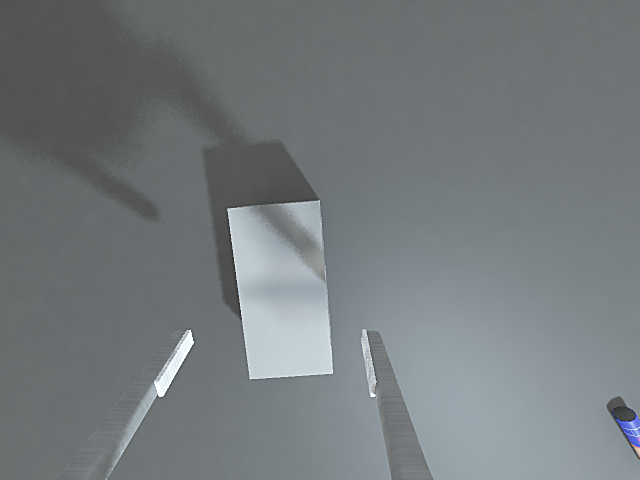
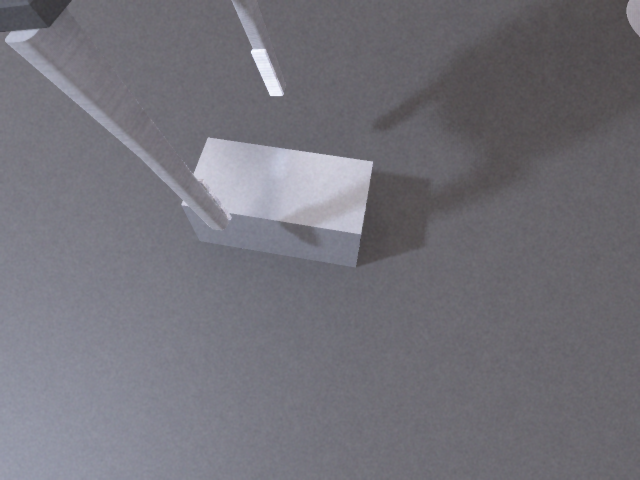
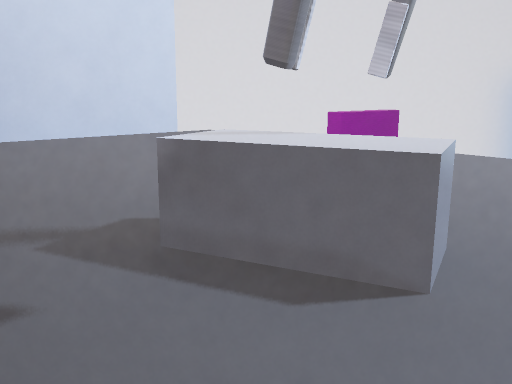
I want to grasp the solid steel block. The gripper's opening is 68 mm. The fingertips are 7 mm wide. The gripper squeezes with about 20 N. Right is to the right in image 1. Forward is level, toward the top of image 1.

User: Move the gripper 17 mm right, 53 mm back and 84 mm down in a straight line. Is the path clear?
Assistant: No.
